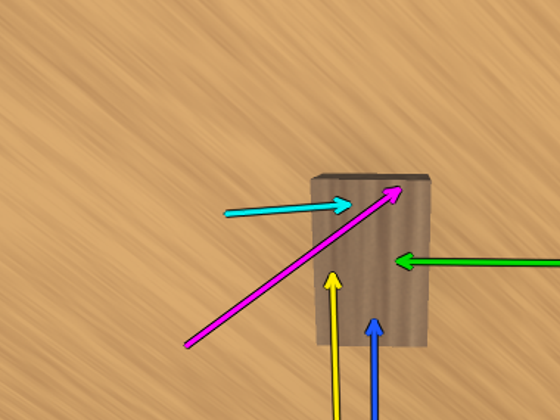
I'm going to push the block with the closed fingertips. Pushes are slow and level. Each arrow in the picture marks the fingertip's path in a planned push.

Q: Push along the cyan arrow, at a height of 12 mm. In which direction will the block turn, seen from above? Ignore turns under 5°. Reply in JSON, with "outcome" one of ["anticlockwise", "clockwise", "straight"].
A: {"outcome": "clockwise"}
